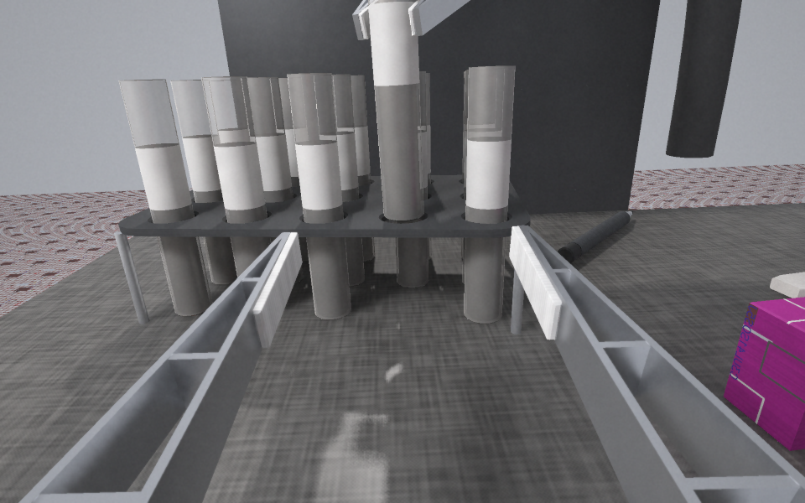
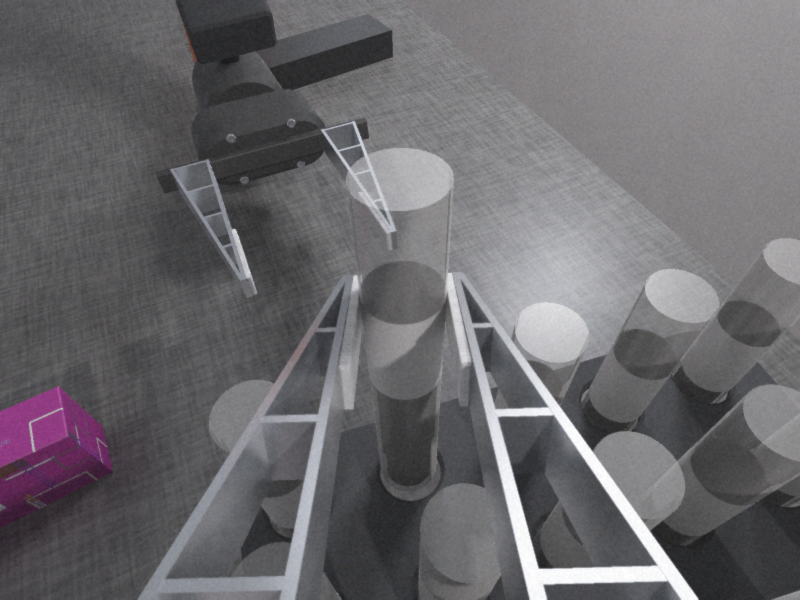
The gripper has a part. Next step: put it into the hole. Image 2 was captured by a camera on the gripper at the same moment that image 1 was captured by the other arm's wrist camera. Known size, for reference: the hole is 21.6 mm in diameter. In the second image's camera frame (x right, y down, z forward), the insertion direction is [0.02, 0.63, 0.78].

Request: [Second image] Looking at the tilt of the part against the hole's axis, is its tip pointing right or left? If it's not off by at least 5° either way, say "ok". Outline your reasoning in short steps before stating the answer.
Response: Tip at (408, 465)
50 mm back along its center line: (406, 388)
If it were straight, that would be at (406, 397)
The difference has a component of 0.2 px left
At about 3.59 px/mm, that's 0.2 / 3.59 = 0.1 mm
Its rear end leans asin(0.1 / 50) = 0° that way
Final answer: ok

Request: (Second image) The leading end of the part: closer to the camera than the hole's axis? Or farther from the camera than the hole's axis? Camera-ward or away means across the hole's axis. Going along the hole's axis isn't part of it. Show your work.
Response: The second image: tip at (408, 465), hole at (410, 468)
The first image: tip at (404, 215), hole at (403, 216)
Let g be the gap along the axis, d the offset away from the second image's camera, and s the offset to the right in the second image
s ≈ -0.7 mm
In the second image it looks 1.0 mm out along the axis: 0.35 g + 0.94 d + 0.01 s = 1.0
In the first image it looks 0.3 mm out along the axis: 0.96 g - 0.26 d + 0.11 s = 0.3
Solving: g = 0.6 mm, d = 0.8 mm
Final answer: Farther

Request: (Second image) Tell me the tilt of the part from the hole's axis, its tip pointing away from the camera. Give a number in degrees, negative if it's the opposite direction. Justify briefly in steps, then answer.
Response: Tip at (408, 465)
50 mm back along its center line: (406, 388)
If it were straight, that would be at (406, 397)
The difference has a component of 9.3 px farther from the camera
At about 3.21 px/mm, that's 9.3 / 3.21 = 2.9 mm
Its rear end leans asin(2.9 / 50) = 3° that way, so its tip points closer to the camera
Final answer: -3
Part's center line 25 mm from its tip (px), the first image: (401, 164)
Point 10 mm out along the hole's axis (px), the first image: (402, 196)
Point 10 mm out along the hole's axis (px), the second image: (410, 457)
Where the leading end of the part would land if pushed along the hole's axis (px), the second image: (408, 466)
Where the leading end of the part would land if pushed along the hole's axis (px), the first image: (404, 216)

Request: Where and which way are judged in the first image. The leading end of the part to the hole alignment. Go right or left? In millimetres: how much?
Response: 0.4 mm left

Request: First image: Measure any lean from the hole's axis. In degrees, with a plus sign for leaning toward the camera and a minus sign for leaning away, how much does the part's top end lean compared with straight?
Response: +3°
